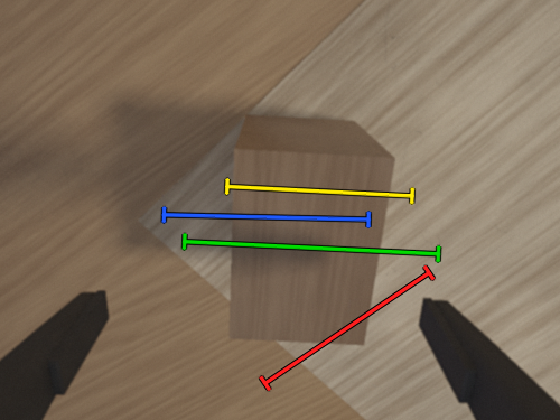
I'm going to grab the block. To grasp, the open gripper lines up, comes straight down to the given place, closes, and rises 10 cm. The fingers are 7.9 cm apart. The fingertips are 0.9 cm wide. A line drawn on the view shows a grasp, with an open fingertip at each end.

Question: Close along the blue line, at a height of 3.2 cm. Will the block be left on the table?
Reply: No
